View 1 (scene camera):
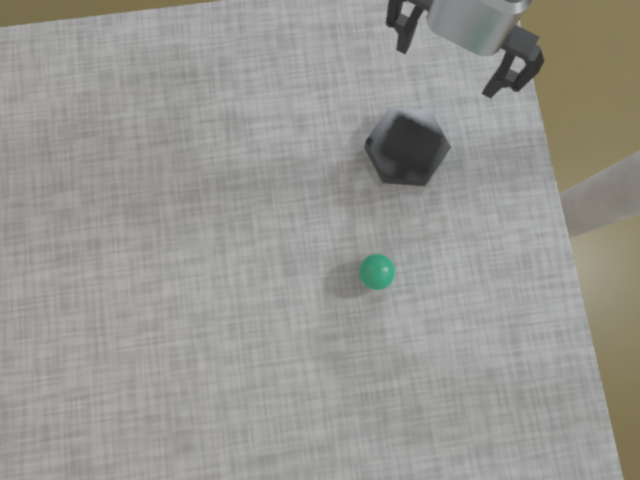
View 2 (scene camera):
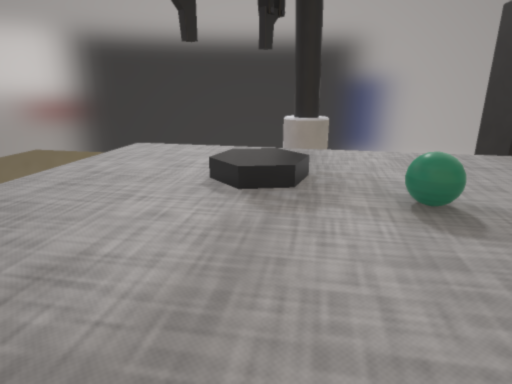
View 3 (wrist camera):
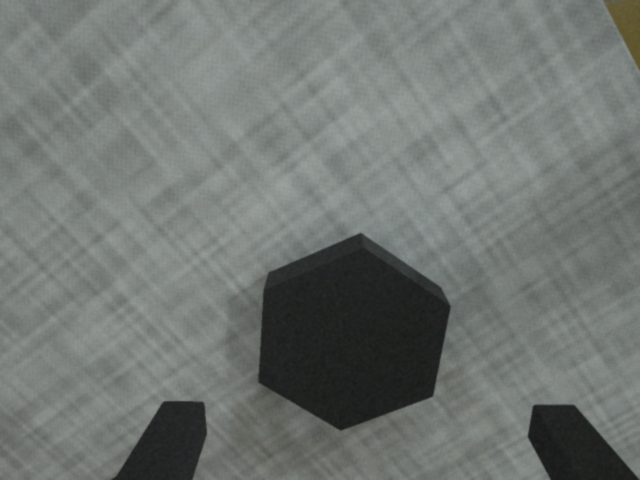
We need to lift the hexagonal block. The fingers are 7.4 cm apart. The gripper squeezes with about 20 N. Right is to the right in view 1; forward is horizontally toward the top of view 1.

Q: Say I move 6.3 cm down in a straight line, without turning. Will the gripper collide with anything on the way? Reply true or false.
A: false
